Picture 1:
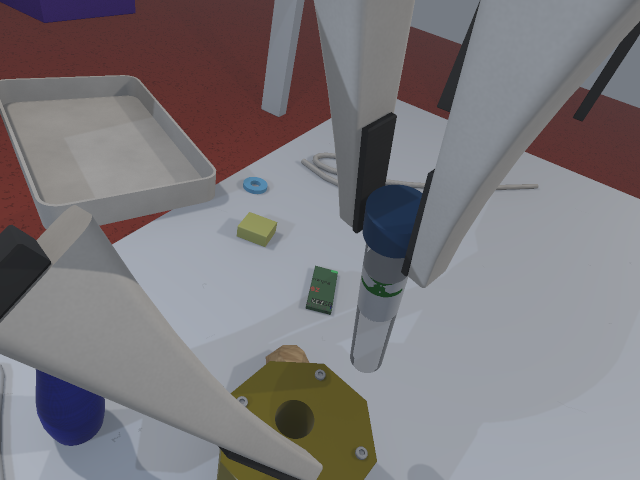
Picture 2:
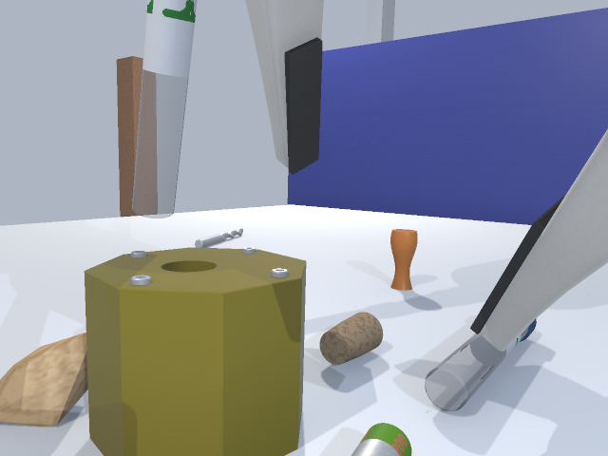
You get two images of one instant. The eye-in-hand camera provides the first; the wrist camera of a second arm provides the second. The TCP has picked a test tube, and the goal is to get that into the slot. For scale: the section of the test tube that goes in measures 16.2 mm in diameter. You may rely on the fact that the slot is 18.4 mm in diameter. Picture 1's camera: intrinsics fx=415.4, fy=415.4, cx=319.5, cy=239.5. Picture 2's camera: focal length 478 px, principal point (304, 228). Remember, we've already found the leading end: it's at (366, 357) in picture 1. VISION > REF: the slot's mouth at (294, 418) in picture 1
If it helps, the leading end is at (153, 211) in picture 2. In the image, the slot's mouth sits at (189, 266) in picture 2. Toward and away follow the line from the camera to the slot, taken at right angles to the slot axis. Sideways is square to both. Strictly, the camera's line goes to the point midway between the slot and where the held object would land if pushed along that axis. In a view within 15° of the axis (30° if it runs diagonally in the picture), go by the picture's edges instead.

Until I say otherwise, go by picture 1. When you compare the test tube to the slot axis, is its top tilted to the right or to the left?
Left

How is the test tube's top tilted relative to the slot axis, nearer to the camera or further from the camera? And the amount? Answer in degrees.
15° nearer

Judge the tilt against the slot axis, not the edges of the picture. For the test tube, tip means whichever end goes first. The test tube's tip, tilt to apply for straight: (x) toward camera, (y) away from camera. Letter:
x

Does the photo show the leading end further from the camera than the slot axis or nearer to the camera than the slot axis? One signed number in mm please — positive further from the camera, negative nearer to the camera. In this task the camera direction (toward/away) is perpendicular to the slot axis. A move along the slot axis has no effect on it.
38

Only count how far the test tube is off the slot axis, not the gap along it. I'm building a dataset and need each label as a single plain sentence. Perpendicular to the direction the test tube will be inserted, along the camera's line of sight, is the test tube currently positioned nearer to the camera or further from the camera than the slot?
It is positioned further from the camera.

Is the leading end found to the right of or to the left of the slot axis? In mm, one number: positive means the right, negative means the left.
19

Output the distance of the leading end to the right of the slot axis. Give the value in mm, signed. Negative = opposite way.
19
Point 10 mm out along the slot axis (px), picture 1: (298, 408)
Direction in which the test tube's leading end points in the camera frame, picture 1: [0.00, 0.62, 0.79]
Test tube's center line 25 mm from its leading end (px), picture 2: (158, 151)
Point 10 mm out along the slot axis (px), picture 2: (189, 236)
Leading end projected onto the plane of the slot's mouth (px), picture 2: (153, 246)
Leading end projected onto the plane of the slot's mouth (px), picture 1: (358, 373)
